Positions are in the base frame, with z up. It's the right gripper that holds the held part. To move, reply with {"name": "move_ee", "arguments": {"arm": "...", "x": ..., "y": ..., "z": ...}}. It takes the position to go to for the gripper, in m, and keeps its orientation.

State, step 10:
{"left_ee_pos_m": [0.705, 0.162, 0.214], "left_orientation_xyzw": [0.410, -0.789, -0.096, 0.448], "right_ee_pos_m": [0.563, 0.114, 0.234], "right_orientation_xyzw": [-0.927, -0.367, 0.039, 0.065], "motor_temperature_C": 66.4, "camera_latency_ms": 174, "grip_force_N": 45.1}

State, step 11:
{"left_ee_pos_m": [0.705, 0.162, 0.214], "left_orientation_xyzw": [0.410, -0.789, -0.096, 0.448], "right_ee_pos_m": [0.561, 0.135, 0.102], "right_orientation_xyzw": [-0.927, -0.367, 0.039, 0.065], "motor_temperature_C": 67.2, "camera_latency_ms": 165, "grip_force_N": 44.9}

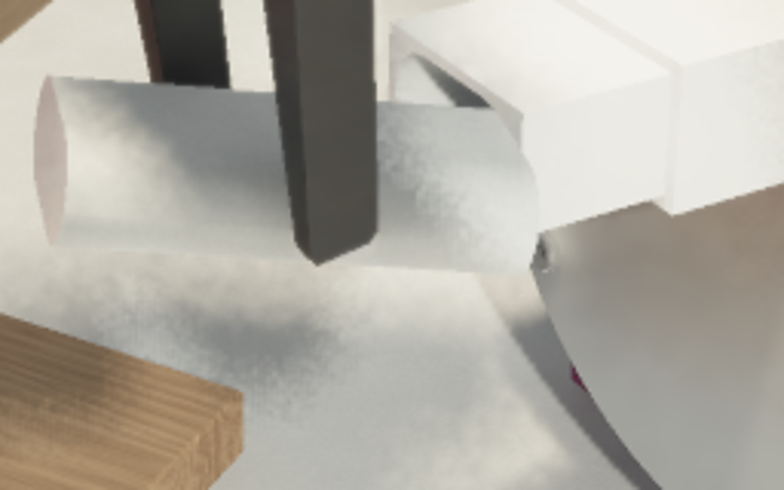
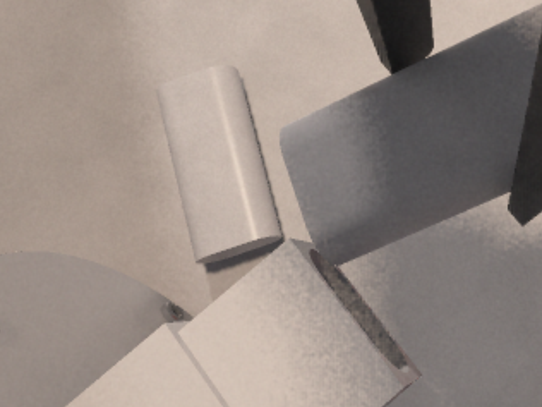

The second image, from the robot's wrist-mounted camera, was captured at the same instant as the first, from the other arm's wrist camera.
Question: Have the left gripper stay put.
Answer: {"name": "move_ee", "arguments": {"arm": "left", "x": 0.705, "y": 0.162, "z": 0.214}}
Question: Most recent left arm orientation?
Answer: [0.410, -0.789, -0.096, 0.448]
